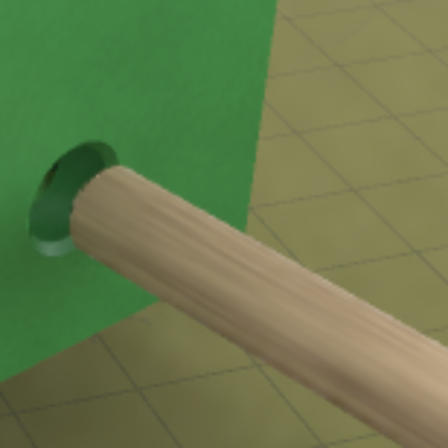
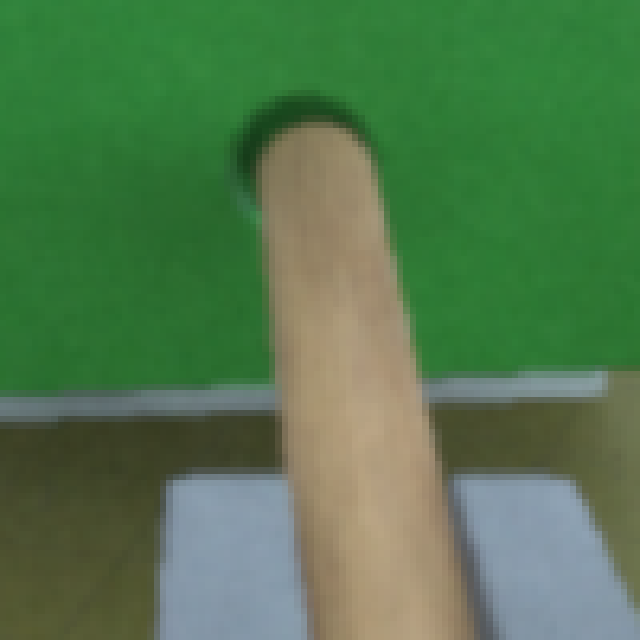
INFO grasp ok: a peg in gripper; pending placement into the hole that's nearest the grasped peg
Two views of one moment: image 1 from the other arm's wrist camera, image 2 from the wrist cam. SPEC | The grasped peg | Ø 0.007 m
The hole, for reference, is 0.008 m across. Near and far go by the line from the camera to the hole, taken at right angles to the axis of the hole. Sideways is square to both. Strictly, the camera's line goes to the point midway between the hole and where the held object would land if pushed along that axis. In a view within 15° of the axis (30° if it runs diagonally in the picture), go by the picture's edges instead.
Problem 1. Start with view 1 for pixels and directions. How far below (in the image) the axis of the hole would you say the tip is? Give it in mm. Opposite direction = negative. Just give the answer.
-0.5

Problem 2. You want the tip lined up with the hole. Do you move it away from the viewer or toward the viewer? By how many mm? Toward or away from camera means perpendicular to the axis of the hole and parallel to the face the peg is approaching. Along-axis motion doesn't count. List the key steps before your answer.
View 1: tip at (94, 203), hole at (74, 198)
View 2: tip at (315, 173), hole at (302, 166)
Let g be the gap along the axis, d the offset away from view 1's camera, and s the offset downward in view 1
s ≈ -0.5 mm
In view 1 it looks 1.5 mm out along the axis: 0.82 g + 0.57 d = 1.5
In view 2 it looks 0.7 mm across the axis (right is positive): 0.67 d - 0.74 s = 0.7
Solving: g = 1.5 mm, d = 0.5 mm
Answer: toward, 0.5 mm

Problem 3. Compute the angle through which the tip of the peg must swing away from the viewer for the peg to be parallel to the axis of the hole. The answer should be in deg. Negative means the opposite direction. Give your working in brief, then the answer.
If it were straight, the peg would be seen about 56° from end-on
It's seen about 54° from end-on
Its tail end leans 56 - 54 = 2° toward the viewer, so its tip points away from the viewer
Answer: -2
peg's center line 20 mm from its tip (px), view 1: (302, 325)
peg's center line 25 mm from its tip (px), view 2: (338, 327)
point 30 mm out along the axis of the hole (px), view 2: (336, 365)
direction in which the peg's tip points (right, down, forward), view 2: [0.01, -0.17, 0.99]
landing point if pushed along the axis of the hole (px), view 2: (313, 166)
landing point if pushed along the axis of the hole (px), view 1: (81, 195)

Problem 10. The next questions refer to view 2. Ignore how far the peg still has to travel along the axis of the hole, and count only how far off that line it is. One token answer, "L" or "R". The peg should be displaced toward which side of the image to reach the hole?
L
